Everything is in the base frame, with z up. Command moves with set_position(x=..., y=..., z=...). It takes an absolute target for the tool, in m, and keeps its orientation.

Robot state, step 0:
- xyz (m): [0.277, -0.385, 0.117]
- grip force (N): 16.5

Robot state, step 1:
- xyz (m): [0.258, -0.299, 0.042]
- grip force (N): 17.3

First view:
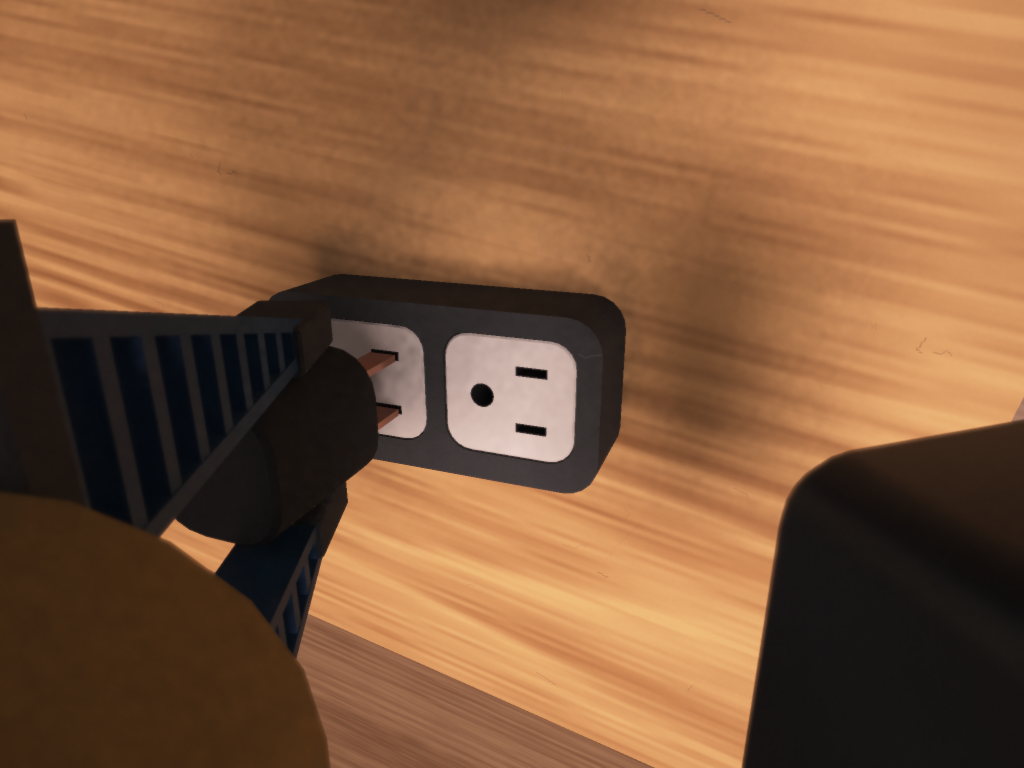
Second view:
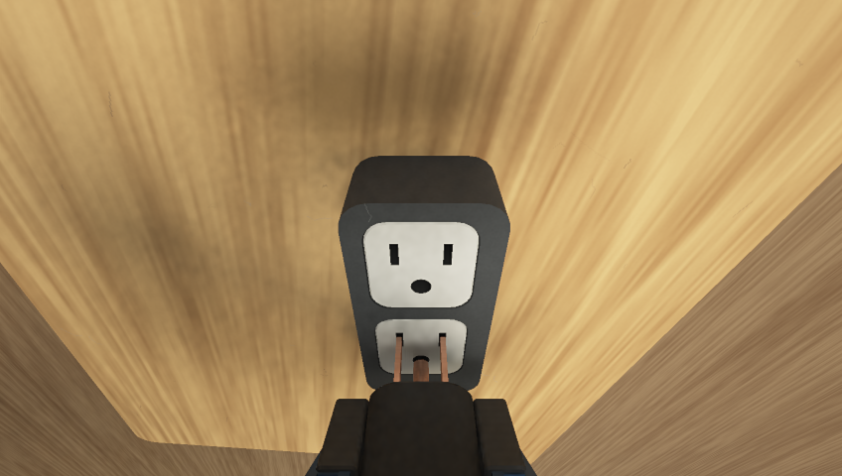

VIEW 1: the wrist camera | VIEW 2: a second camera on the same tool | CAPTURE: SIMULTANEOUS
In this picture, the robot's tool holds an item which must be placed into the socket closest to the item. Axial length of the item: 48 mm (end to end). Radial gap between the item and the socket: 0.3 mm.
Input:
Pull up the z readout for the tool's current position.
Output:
0.042 m
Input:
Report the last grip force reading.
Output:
17.3 N
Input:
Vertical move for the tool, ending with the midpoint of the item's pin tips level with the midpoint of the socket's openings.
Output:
set_position(x=0.258, y=-0.299, z=0.041)
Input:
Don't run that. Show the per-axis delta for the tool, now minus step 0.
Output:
[-0.019, 0.086, -0.075]
